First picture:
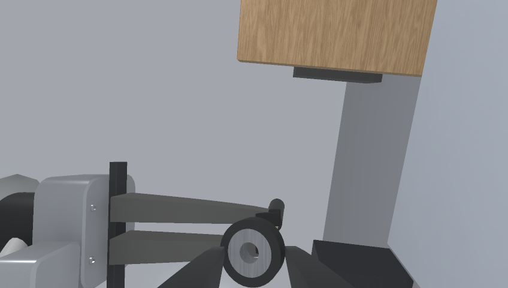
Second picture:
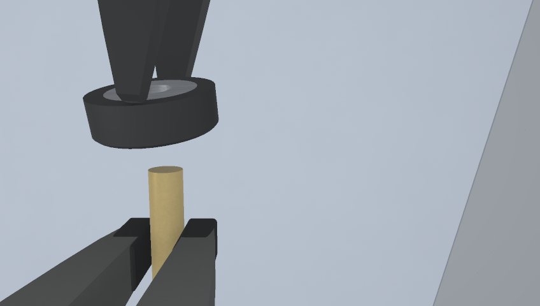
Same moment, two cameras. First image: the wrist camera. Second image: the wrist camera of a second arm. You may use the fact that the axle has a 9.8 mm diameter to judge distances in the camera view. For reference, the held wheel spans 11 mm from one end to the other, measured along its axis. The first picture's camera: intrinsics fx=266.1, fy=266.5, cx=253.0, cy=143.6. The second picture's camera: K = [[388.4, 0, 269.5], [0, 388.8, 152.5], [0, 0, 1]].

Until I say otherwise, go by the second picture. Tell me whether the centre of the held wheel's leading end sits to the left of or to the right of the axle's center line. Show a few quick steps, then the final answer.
Leading end at (157, 127), axle at (165, 169)
Gap along the axis ≈ 12.6 mm
Pushed straight on, it lands at (159, 173)
Its miss has a component of 6.3 px to the left
Scale that way ≈ 3.67 px/mm
Offset = 6.3 / 3.67 = 1.7 mm
Answer: Left
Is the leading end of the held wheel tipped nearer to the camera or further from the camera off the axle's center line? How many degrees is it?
Further, 11 deg
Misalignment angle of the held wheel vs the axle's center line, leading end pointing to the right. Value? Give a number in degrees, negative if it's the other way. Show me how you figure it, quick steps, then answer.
Leading end at (157, 127)
10 mm back along its center line: (151, 91)
If it were straight, that would be at (156, 90)
The difference has a component of 4.7 px to the left
At about 3.94 px/mm, that's 4.7 / 3.94 = 1.2 mm
Its back end leans asin(1.2 / 10) = 7° that way, so its leading end points to the right
Answer: +7
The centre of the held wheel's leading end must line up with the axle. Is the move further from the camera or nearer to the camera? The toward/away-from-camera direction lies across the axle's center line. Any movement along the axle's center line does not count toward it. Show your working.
The second picture: leading end at (157, 127), axle at (165, 169)
The first picture: leading end at (256, 247), axle at (266, 241)
Let g be the gap along the axis, d the offset away from the second picture's camera, and s the offset to the right in the second picture
s ≈ -1.7 mm
In the second picture it looks 11.4 mm out along the axis: 0.98 g + 0.21 d = 11.4
In the first picture it looks -4.8 mm across the axis (right is positive): 0.85 d + 0.52 s = -4.8
Solving: g = 12.6 mm, d = -4.6 mm
Answer: Further
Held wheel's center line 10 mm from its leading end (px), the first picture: (249, 252)
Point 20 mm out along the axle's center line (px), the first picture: (263, 254)
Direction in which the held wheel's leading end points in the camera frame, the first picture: [0.34, 0.12, 0.93]
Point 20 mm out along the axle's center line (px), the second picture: (163, 99)
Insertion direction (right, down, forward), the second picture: [-0.01, 0.99, 0.17]
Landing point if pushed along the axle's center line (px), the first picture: (258, 240)
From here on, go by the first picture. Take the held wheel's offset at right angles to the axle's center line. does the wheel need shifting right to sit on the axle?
yes
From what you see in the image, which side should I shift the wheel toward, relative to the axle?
The right
